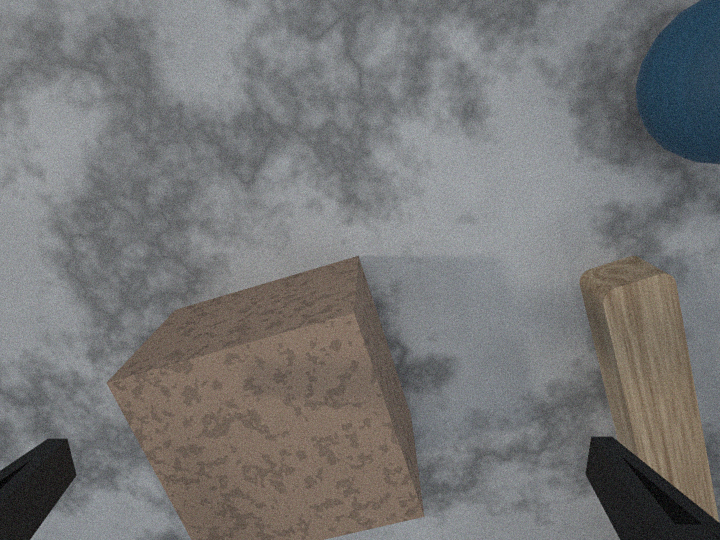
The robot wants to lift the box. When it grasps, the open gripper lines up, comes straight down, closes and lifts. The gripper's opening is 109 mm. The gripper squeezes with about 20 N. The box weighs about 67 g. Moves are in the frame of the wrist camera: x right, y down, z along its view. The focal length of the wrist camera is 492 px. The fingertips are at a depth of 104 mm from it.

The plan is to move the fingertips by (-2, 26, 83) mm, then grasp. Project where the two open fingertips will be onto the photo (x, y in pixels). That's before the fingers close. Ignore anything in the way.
(194, 443) and (480, 442)

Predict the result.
It's held firmly, and lifts cleanly.
